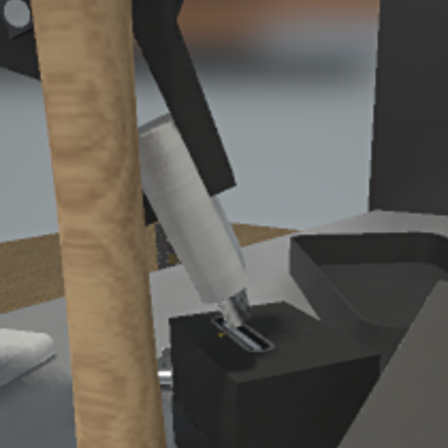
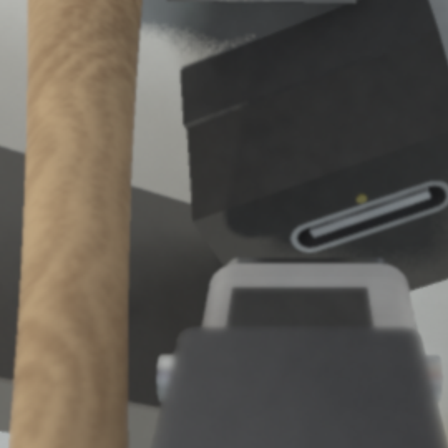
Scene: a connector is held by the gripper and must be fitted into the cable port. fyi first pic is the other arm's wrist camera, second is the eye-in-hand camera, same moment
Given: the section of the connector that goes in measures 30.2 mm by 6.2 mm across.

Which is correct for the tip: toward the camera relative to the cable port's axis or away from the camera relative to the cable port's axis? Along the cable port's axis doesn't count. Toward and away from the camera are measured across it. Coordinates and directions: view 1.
Toward

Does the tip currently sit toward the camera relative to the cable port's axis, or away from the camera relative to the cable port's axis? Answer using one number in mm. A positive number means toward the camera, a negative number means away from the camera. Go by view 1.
+14.0

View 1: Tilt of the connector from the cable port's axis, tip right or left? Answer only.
Right

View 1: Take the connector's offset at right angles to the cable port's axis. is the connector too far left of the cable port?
yes

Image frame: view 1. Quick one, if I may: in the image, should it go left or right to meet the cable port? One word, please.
right

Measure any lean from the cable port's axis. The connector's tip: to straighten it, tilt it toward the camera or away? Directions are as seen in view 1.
Toward, by 8°.

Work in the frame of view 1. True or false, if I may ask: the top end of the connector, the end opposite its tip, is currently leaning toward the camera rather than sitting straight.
True

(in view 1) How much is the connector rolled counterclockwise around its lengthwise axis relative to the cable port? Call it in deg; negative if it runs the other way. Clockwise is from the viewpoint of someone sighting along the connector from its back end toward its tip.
-22
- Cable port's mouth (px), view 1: (240, 332)
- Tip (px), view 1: (236, 301)
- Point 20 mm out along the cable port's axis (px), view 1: (239, 265)
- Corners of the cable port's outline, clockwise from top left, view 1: (211, 319), (230, 316), (274, 347), (252, 351)
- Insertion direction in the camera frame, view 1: [0.00, 0.95, 0.32]
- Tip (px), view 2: (308, 272)
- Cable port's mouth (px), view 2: (370, 217)
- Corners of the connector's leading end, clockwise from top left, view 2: (226, 257), (390, 257), (389, 287), (227, 287)
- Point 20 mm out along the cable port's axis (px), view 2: (388, 297)
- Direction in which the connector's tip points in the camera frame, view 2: [0.01, -0.51, 0.86]
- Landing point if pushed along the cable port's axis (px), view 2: (299, 217)
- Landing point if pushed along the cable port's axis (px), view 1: (237, 350)

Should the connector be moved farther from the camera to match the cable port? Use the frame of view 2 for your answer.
Yes
